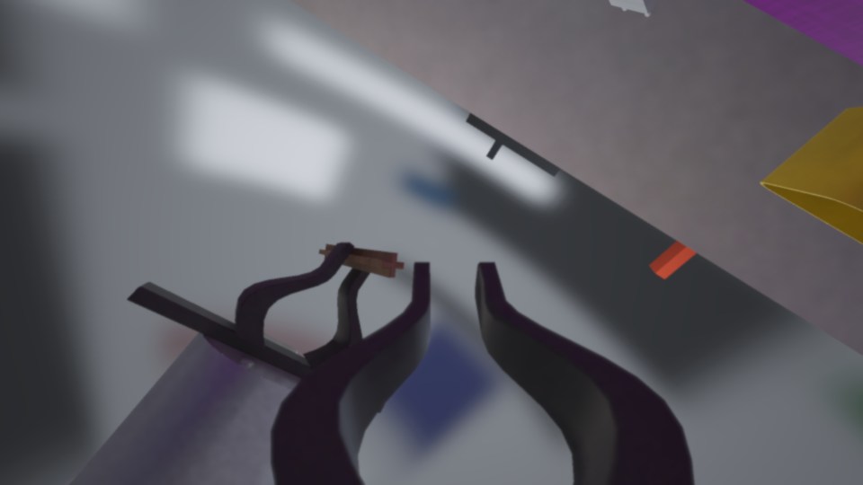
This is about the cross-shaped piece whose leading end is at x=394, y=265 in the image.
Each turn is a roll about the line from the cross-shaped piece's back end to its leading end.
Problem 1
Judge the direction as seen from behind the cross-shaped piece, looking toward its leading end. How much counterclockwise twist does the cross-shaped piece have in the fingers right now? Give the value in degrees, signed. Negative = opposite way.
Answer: -31
